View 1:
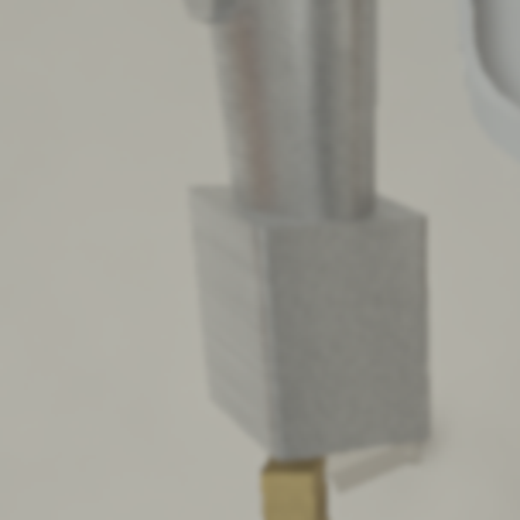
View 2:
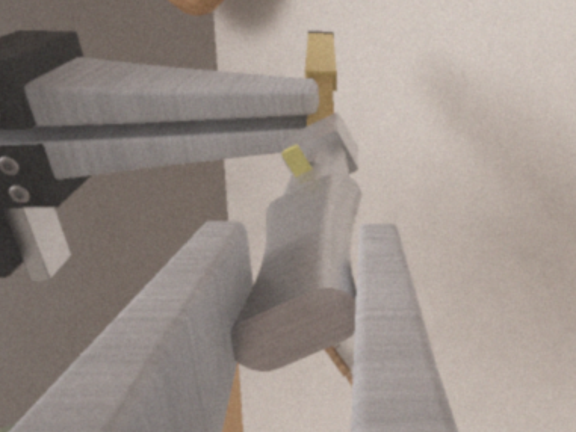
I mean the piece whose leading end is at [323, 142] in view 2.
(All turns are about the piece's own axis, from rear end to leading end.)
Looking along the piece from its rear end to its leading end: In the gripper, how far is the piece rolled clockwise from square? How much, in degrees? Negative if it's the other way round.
-28
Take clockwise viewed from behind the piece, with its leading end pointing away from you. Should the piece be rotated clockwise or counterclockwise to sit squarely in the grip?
Clockwise
